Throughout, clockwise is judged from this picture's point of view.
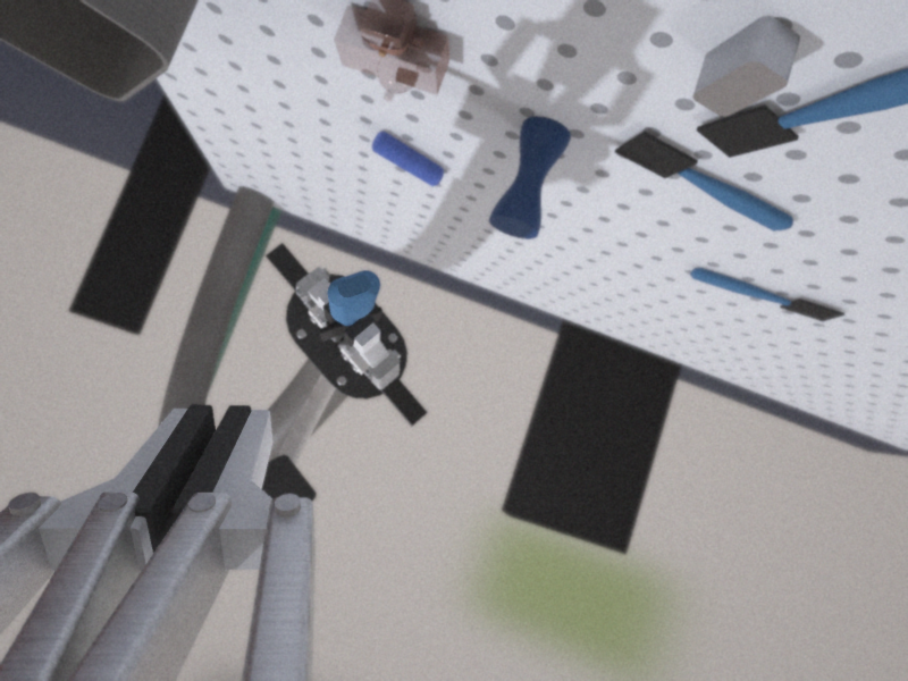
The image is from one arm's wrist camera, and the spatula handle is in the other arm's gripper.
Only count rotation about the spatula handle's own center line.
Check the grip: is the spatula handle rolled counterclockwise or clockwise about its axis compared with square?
Clockwise
